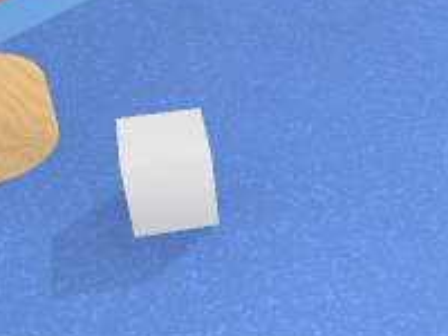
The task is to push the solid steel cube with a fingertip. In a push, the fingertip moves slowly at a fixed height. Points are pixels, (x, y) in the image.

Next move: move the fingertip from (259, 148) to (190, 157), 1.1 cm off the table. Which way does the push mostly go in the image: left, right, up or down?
left

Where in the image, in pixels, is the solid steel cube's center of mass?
(167, 172)

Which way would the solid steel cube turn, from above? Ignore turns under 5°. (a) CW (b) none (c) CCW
c
